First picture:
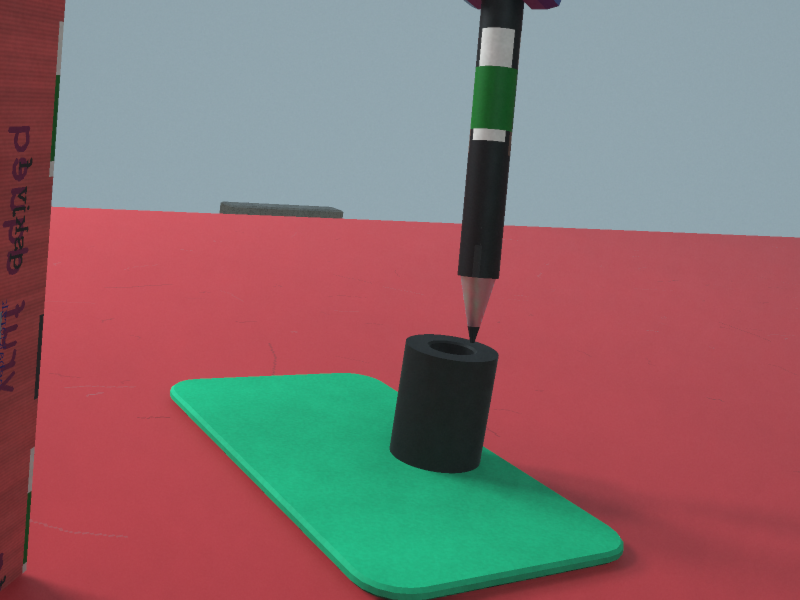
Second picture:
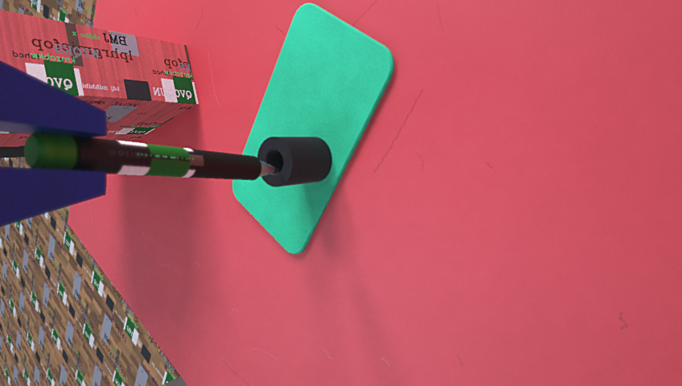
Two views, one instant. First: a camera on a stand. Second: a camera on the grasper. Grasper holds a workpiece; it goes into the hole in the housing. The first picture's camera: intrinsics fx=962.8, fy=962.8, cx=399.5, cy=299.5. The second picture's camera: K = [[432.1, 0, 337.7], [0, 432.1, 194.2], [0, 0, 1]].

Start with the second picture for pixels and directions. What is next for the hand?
Swing the workpiece's back end 6° down in the image and 6° farther from the camera, pivoting on its leading end. Move the workpiece 3 mm up in the image and 3 mm farther from the camera. Then guide it straight in.
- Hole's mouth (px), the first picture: (452, 347)
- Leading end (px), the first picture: (472, 342)
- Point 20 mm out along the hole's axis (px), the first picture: (467, 256)
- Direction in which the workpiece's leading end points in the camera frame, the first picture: [-0.08, 0.99, 0.08]
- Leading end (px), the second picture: (278, 170)
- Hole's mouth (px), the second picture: (274, 161)
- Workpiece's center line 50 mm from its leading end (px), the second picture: (167, 161)
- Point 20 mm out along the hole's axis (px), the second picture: (233, 164)
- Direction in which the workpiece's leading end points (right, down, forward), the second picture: [0.54, 0.00, 0.84]
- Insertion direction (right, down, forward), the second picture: [0.61, -0.10, 0.78]
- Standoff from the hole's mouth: 1 mm
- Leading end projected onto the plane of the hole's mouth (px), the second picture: (280, 170)
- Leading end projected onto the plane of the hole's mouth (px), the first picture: (471, 348)
